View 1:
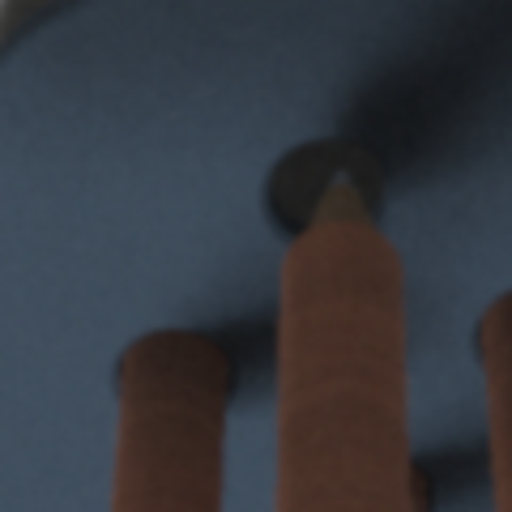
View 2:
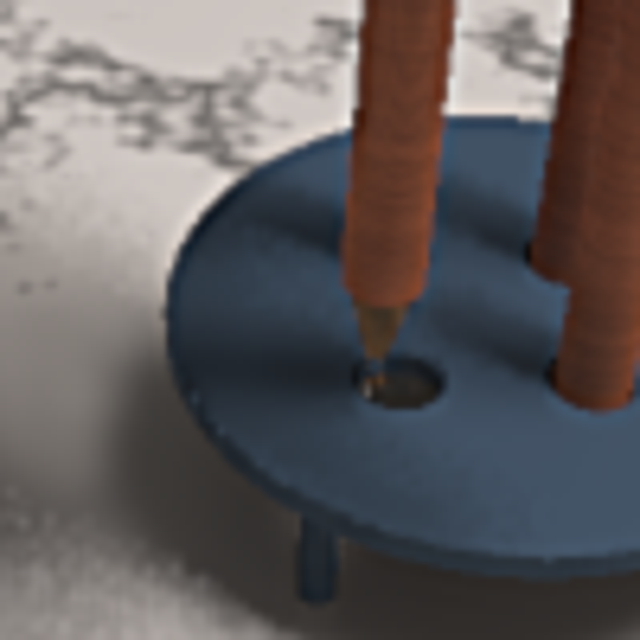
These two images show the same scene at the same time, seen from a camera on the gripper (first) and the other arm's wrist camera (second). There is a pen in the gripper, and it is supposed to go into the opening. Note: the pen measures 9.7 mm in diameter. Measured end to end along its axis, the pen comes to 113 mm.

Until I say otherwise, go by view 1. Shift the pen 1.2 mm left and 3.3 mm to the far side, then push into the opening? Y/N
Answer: Yes. It's already straight, so go ahead.
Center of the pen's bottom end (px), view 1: (341, 175)
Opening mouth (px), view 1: (328, 198)
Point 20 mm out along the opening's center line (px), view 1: (329, 341)
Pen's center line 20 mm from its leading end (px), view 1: (342, 320)
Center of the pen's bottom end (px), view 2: (374, 372)
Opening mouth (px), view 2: (399, 378)
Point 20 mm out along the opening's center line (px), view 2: (413, 244)
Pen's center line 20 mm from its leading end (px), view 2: (387, 237)
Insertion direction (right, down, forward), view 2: [-0.06, 0.68, 0.73]
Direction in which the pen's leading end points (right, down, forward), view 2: [-0.06, 0.68, 0.73]
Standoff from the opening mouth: 1.8 mm
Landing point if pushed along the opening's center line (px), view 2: (373, 383)
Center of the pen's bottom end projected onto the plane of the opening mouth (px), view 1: (341, 163)
